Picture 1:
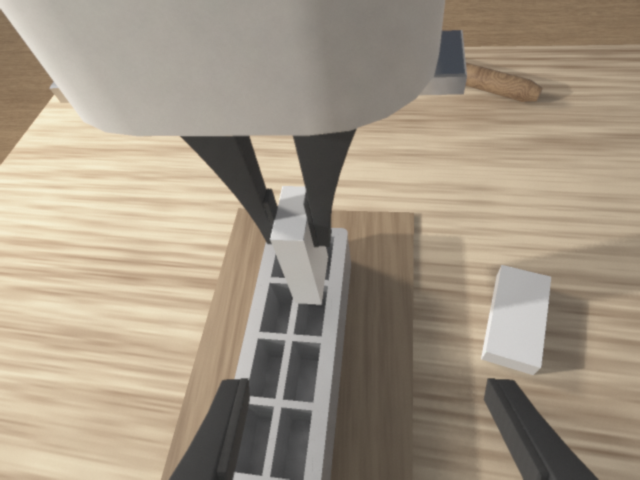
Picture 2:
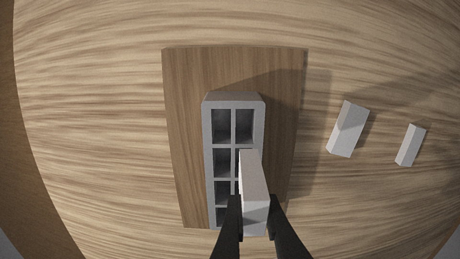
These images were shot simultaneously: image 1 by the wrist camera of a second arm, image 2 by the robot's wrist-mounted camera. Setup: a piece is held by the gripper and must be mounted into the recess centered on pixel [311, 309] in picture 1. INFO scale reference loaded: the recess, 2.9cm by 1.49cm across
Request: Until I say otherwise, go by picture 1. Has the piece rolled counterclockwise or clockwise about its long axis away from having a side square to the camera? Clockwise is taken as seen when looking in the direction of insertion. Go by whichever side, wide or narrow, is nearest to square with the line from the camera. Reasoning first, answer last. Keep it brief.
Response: Across its tip, its midline runs from (299, 278) to (324, 280)
Square to the camera, that would run from (299, 283) to (324, 275)
So it's rolled about 22° clockwise
=> clockwise
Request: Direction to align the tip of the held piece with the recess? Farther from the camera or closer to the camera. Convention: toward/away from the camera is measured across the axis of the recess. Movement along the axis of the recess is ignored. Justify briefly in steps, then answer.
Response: Picture 1: tip at (312, 279), recess at (311, 309)
Picture 2: tip at (247, 165), recess at (243, 163)
Let g be the gap along the axis, d the offset away from picture 1's camera, and s the offset to the right in picture 1
s ≈ 5.0 mm
In picture 1 it looks 14.1 mm out along the axis: 0.44 g + 0.9 d - 0.02 s = 14.1
In picture 2 it looks 1.6 mm out along the axis: 0.53 g - 0.82 d - 0.23 s = 1.6
Solving: g = 16.9 mm, d = 7.5 mm
=> closer
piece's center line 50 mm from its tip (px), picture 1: (295, 220)
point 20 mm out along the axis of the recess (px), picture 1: (305, 292)
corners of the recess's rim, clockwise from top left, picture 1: (301, 284), (328, 285), (321, 336), (293, 334)
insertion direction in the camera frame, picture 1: [0.12, 0.55, 0.82]
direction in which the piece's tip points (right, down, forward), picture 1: [0.13, 0.56, 0.82]
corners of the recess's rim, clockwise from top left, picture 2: (235, 147), (253, 147), (251, 177), (234, 177)
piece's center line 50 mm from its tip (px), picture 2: (254, 212)
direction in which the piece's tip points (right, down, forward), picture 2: [0.00, -0.37, 0.93]
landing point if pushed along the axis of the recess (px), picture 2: (246, 154)
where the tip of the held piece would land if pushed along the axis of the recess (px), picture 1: (316, 294)
